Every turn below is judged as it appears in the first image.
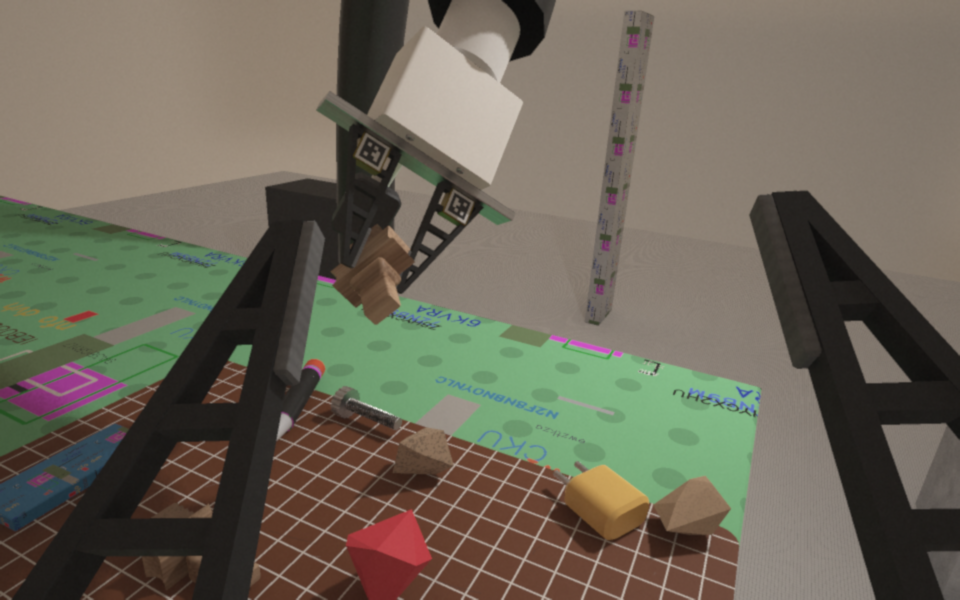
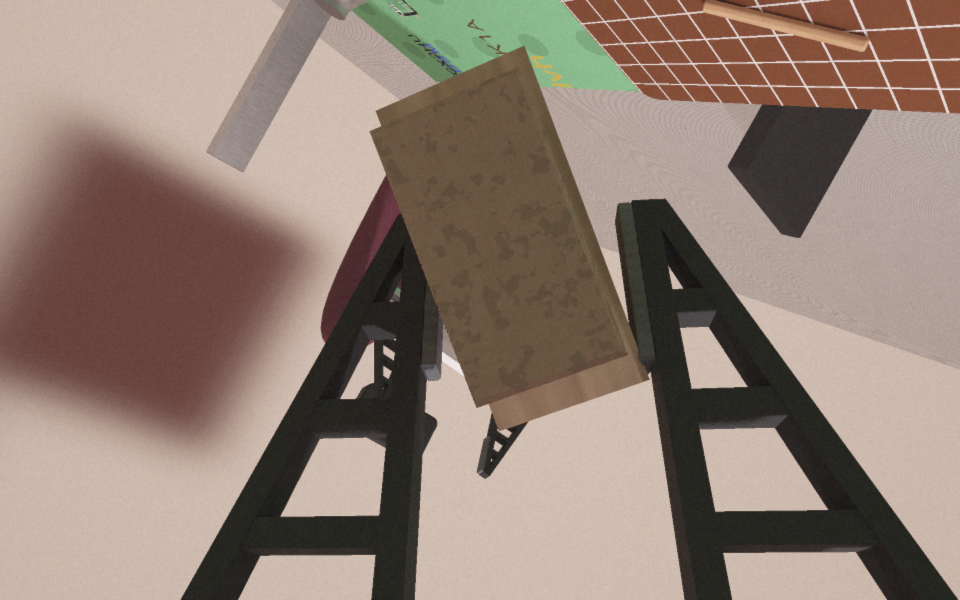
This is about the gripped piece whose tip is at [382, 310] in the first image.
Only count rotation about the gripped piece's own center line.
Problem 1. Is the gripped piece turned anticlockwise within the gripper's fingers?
no
